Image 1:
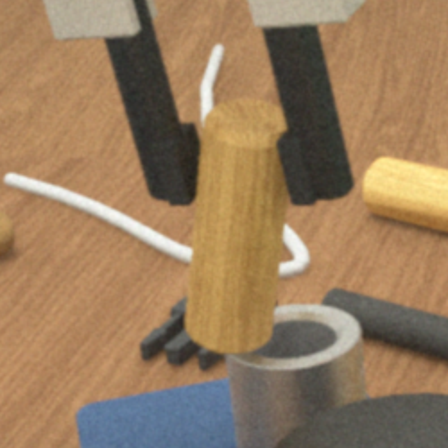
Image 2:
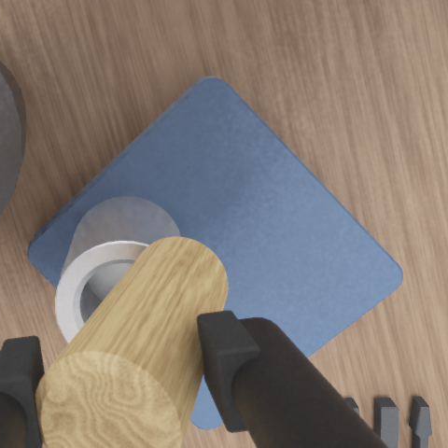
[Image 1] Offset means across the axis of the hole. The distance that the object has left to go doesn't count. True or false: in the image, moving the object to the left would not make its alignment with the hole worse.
False
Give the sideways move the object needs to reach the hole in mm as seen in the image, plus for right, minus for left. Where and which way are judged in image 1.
+16.6 mm
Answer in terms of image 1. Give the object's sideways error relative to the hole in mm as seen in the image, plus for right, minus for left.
-16.6 mm
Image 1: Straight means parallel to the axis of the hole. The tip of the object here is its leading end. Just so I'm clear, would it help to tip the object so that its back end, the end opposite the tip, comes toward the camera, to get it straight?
No
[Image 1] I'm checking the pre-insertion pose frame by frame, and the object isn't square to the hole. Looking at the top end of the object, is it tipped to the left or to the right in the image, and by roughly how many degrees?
To the right, about 11°
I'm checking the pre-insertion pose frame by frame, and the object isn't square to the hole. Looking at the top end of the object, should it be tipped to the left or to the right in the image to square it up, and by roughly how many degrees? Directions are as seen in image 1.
To the left, about 11°
